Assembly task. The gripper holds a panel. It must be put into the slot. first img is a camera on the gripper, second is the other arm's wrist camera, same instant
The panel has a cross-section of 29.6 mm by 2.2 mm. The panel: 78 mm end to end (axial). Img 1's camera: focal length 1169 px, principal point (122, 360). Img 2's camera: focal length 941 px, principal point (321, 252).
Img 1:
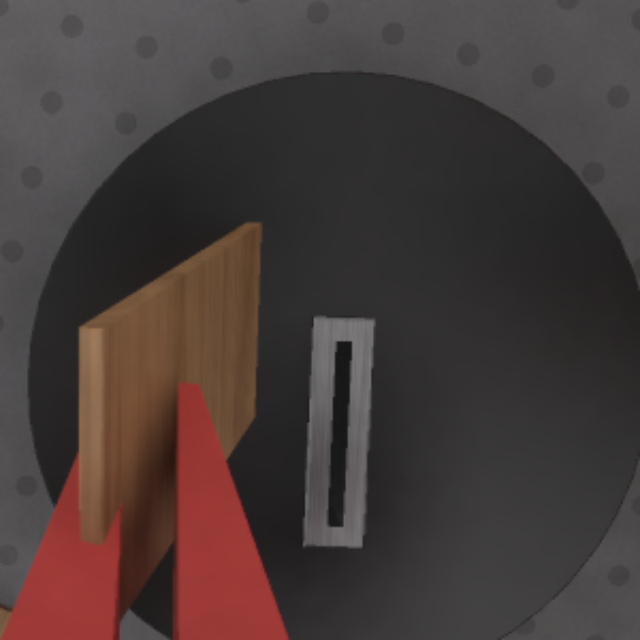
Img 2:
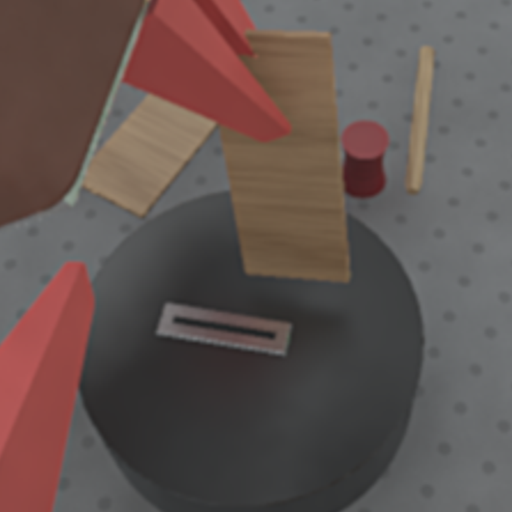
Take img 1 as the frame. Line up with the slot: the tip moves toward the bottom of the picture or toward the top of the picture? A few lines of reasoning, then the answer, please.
Tip at (250, 321), slot at (339, 434)
Gap along the axis ≈ 8.8 mm
Pushed straight in, it lands at (246, 316)
Its miss has a component of 117.6 px toward the top of the picture
Scale that way ≈ 6.27 px/mm
Offset = 117.6 / 6.27 = 18.8 mm
So: down
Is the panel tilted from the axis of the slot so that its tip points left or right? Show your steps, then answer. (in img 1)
Tip at (250, 321)
50 mm back along its center line: (169, 409)
If it were straight, that would be at (287, 359)
The difference has a component of 117.3 px left
At about 9.21 px/mm, that's 117.3 / 9.21 = 12.7 mm
Its rear end leans asin(12.7 / 50) = 15° that way, so its tip points right
So: right
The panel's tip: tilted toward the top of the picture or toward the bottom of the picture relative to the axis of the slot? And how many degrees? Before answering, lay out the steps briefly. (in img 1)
Tip at (250, 321)
50 mm back along its center line: (169, 409)
If it were straight, that would be at (287, 359)
The difference has a component of 52.5 px toward the bottom of the picture
At about 9.1 px/mm, that's 52.5 / 9.1 = 5.8 mm
Its rear end leans asin(5.8 / 50) = 7° that way, so its tip points toward the top of the picture
So: 7° up
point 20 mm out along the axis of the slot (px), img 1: (361, 459)
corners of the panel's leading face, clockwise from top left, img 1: (246, 222), (261, 223), (255, 416), (240, 415)
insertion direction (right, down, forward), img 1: [0.03, -0.12, 0.99]
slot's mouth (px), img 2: (224, 327)
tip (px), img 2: (297, 275)
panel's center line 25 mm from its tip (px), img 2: (288, 209)
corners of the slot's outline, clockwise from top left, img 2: (174, 315), (276, 332), (275, 340), (171, 323)
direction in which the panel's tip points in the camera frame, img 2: [0.07, 0.72, 0.69]
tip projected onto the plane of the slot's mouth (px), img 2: (298, 290)
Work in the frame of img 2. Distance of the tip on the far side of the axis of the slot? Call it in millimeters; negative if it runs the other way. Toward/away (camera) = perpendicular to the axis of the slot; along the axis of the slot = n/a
+9.0
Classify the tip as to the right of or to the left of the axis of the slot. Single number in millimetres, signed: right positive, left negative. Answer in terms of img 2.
+22.3
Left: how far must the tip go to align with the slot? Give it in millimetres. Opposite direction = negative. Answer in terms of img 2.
+22.3
